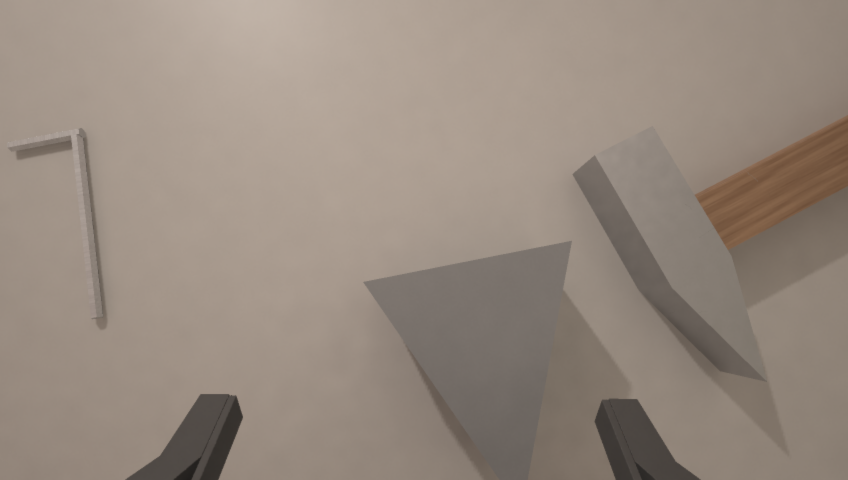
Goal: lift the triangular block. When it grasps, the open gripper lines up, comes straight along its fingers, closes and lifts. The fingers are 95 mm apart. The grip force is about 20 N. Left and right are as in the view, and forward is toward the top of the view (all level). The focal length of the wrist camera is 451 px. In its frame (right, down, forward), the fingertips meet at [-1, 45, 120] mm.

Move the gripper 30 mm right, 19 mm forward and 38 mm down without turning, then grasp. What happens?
It's held firmly, and lifts cleanly.

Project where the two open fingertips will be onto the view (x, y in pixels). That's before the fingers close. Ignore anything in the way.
[370, 325] and [636, 329]

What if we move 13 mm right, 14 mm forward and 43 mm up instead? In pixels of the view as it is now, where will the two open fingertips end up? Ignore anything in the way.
[220, 375] and [759, 381]

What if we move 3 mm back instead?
[239, 418] and [598, 422]

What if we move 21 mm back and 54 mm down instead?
[293, 431] and [545, 434]

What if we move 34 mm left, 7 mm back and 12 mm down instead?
[139, 422] and [467, 425]

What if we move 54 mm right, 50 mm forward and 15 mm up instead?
[443, 210] and [824, 215]

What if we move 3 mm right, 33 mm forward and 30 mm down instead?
[289, 285] and [567, 289]

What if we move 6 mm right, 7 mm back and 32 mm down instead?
[295, 406] and [580, 409]
